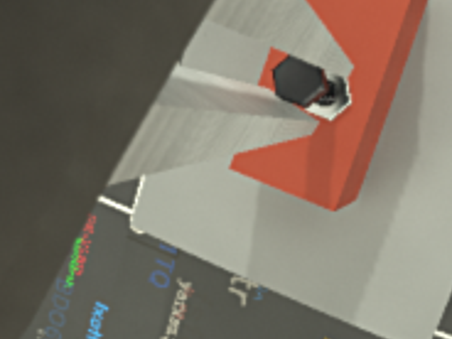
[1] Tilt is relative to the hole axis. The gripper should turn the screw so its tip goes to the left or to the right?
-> So the tip goes to the right.

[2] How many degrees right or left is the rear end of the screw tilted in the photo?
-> 3° right.

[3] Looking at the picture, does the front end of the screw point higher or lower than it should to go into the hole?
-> lower

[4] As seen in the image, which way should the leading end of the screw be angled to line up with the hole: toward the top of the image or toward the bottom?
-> top

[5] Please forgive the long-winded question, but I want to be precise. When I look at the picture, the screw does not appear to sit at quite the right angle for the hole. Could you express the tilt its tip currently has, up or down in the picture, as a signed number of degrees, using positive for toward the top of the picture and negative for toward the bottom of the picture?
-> -5°
